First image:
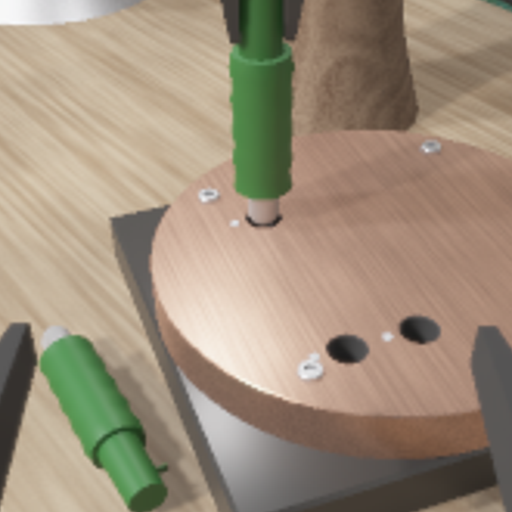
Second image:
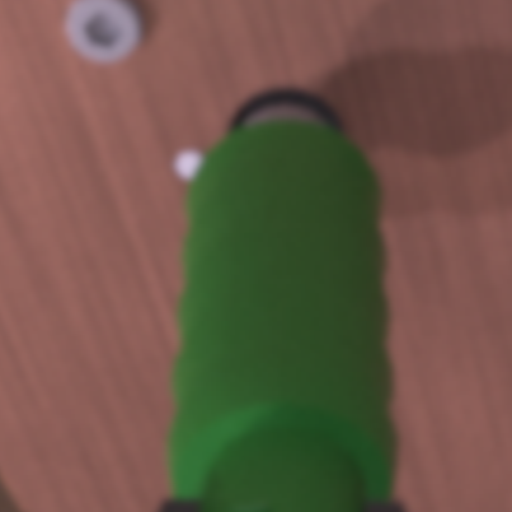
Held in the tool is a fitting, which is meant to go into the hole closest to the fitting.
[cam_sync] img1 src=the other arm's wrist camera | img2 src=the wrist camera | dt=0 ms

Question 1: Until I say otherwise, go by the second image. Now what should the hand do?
It's lined up and straight, so push it straight in.
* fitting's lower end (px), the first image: x=263, y=217
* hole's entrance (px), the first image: x=263, y=217
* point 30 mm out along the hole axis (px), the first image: x=262, y=100
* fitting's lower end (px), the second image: x=285, y=141
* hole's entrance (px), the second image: x=285, y=140
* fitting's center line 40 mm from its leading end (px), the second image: x=282, y=484
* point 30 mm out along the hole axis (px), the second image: x=283, y=381
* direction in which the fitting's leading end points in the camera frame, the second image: [0.01, -0.67, 0.74]
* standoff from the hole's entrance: 0.2 mm
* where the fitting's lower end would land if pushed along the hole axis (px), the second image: x=285, y=140
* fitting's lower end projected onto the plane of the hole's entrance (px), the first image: x=263, y=217
